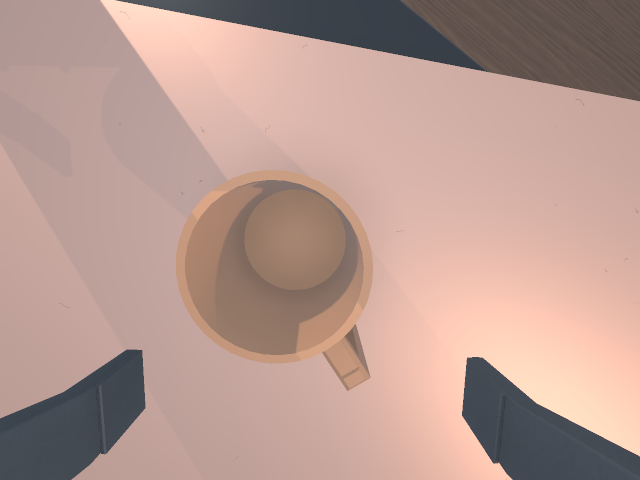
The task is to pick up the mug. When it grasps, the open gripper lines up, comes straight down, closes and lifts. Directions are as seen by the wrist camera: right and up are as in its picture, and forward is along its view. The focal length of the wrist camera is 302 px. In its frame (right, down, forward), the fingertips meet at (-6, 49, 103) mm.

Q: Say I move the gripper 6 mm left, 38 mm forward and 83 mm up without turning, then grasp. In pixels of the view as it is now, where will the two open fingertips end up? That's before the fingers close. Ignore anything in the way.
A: (179, 163) and (412, 167)

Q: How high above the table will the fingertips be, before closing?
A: 56 mm

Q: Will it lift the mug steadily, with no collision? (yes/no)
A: no

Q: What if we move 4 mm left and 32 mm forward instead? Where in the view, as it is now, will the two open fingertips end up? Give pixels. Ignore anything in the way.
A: (175, 346) and (420, 352)

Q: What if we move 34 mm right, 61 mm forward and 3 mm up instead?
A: (272, 322) and (473, 327)

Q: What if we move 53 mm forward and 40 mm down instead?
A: (204, 408) and (414, 413)

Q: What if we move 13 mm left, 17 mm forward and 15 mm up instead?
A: (137, 322) and (410, 328)

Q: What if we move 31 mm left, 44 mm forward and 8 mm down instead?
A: (133, 354) and (356, 359)

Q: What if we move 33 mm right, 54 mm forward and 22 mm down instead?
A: (268, 374) and (478, 379)

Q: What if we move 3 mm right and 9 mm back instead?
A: (136, 393) and (488, 401)
